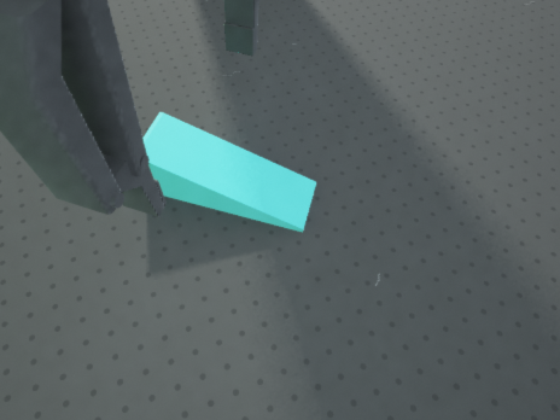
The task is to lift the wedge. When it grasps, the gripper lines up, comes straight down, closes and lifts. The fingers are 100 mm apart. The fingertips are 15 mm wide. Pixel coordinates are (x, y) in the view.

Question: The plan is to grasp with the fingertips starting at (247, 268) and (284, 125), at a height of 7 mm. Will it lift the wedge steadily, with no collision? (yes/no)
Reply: yes
